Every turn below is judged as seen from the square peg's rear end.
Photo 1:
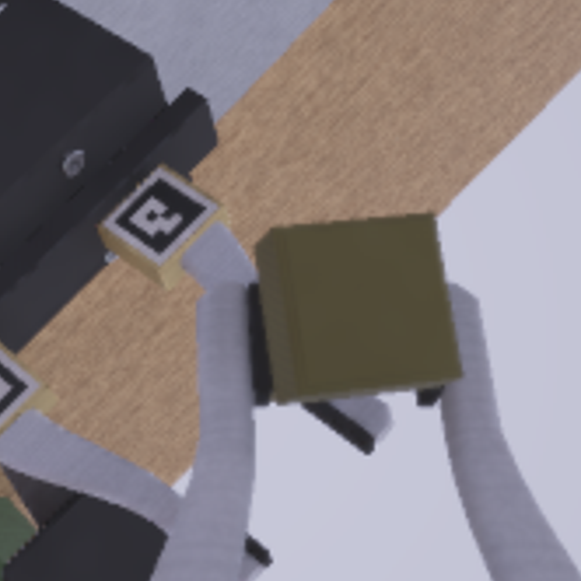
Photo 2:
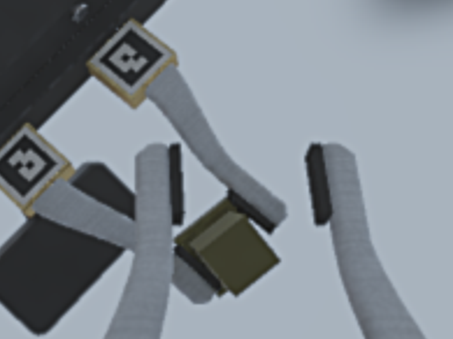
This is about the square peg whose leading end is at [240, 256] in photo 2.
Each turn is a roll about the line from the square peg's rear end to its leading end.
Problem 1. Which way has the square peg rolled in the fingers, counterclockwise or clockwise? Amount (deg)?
Counterclockwise, 7.2 deg
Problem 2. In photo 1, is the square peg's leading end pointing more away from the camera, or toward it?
Away
